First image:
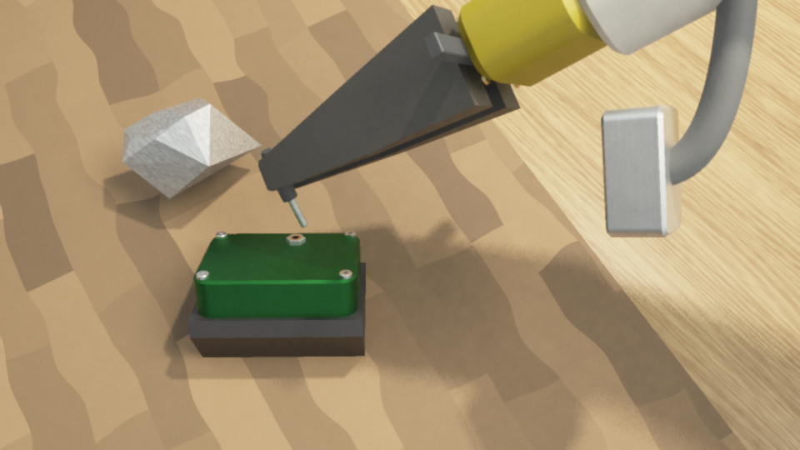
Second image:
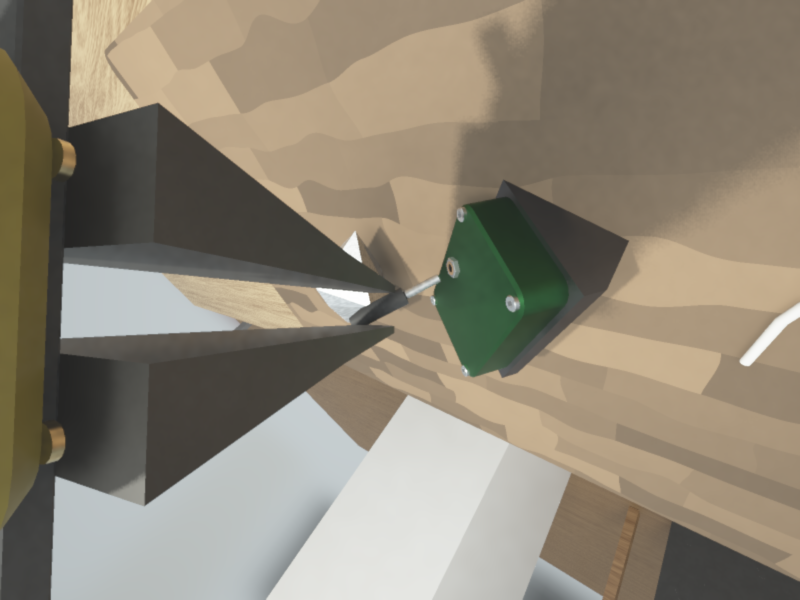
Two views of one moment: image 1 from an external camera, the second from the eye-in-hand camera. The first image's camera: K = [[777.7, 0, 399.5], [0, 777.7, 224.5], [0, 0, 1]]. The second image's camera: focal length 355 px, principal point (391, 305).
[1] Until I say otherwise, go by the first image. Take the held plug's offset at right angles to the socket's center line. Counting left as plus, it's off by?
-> -5.3 mm
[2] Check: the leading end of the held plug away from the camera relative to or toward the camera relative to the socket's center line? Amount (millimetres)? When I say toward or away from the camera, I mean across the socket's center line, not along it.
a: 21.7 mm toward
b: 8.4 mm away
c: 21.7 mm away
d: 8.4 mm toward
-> d
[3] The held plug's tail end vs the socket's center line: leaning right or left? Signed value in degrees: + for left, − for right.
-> +22
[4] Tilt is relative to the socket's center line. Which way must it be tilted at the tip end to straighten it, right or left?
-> left
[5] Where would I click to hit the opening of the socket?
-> (295, 237)
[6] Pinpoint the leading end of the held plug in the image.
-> (304, 226)
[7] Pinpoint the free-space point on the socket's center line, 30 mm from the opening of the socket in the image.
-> (292, 185)
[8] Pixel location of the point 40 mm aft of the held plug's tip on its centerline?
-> (271, 161)
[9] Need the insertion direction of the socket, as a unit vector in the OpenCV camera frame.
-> [0.00, 0.91, 0.41]
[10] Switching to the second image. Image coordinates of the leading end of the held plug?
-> (439, 277)
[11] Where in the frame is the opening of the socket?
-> (450, 268)
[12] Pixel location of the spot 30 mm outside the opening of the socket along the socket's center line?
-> (392, 281)
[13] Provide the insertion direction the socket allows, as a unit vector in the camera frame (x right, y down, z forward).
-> [0.95, -0.23, 0.21]
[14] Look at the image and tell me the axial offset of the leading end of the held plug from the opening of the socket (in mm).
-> 10.1 mm
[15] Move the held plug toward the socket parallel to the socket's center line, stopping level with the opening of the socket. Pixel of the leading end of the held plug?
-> (459, 272)
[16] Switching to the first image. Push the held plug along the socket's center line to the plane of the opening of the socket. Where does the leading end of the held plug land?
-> (306, 243)
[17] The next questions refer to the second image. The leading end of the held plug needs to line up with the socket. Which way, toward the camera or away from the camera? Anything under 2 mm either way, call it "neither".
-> Away
